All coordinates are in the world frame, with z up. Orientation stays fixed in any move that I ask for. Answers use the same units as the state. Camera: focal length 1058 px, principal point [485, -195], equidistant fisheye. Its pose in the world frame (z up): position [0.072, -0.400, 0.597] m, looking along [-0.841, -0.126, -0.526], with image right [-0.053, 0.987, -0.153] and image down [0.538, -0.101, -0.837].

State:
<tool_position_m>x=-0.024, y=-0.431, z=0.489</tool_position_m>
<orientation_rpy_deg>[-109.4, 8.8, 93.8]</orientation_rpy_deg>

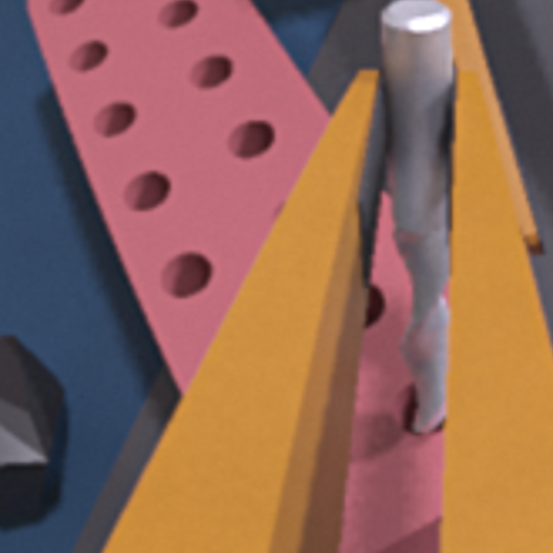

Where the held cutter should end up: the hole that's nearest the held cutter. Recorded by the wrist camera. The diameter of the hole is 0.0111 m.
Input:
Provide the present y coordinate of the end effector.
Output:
-0.431
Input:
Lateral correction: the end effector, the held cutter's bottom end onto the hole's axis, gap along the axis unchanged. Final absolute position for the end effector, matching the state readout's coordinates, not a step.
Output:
x=-0.028, y=-0.433, z=0.489
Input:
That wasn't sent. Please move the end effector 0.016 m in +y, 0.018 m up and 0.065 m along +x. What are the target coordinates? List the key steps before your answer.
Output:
Now at x=-0.024, y=-0.431, z=0.489
Move by x=0.065, y=0.016, z=0.018
x: -0.024 + 0.065 = 0.041
y: -0.431 + 0.016 = -0.415
z: 0.489 + 0.018 = 0.507
So: x=0.041, y=-0.415, z=0.507
